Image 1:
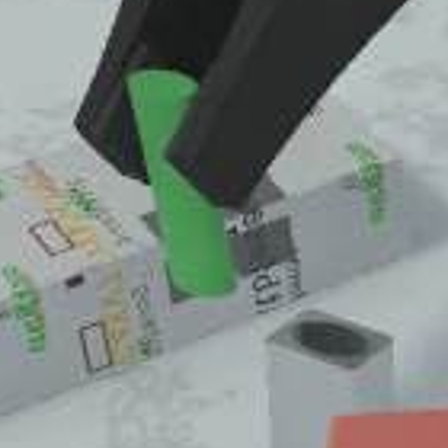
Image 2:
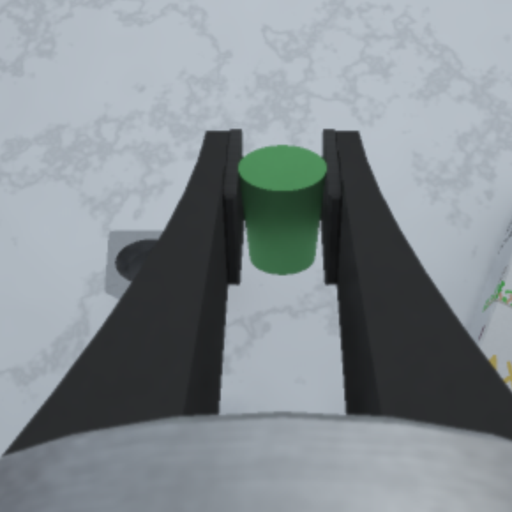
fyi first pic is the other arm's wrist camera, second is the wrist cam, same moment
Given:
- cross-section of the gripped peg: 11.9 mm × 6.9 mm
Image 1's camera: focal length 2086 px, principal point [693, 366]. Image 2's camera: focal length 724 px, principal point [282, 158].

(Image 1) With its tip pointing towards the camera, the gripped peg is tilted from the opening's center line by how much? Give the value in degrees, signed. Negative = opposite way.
-6
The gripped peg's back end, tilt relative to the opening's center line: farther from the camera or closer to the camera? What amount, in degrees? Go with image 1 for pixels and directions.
Closer, 6°
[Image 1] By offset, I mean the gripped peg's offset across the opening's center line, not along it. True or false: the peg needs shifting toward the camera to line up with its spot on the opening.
True
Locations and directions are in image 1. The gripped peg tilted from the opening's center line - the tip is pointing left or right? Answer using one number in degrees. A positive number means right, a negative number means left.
7
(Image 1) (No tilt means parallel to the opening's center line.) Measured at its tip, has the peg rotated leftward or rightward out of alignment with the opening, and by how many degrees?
Rightward, 7°
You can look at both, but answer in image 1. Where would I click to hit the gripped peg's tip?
[204, 282]
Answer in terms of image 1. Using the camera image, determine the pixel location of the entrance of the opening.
[330, 338]
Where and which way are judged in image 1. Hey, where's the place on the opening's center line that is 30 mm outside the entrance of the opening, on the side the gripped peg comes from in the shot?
[326, 167]
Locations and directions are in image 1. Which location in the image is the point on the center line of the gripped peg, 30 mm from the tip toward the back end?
[170, 123]
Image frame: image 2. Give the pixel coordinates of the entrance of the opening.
[151, 261]
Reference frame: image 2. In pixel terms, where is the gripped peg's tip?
[282, 256]
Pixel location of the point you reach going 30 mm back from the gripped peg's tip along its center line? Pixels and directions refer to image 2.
[282, 188]
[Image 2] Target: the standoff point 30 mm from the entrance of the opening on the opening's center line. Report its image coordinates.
[110, 225]
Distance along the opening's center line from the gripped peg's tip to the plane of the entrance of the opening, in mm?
2.3 mm
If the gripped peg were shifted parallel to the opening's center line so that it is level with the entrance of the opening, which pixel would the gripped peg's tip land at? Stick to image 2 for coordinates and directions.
[282, 259]
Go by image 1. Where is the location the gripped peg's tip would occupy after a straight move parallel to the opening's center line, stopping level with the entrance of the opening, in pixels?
[204, 294]
